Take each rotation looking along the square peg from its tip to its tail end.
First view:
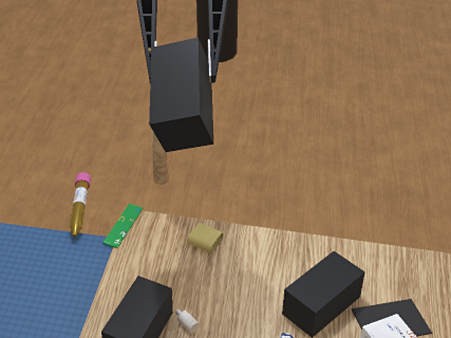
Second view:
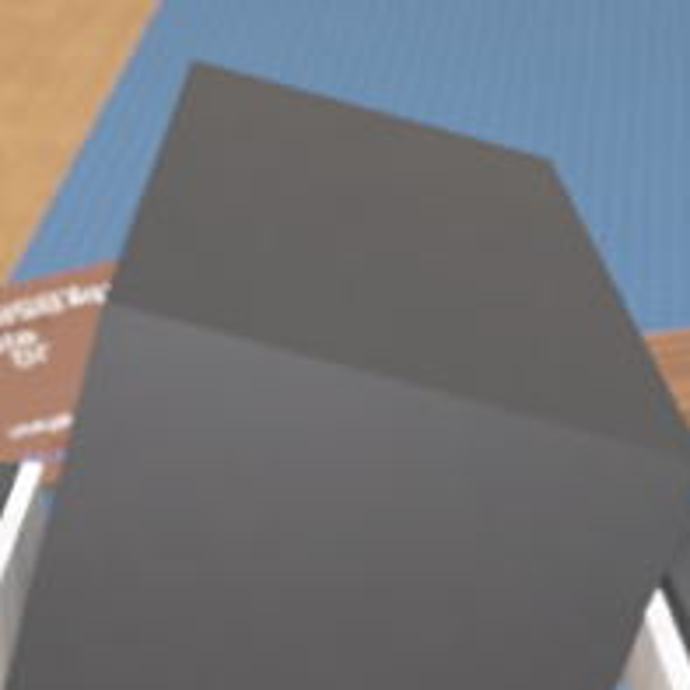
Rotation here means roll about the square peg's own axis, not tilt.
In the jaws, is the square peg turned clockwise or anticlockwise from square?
Anticlockwise

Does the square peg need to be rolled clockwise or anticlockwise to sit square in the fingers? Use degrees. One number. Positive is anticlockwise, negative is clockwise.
-16
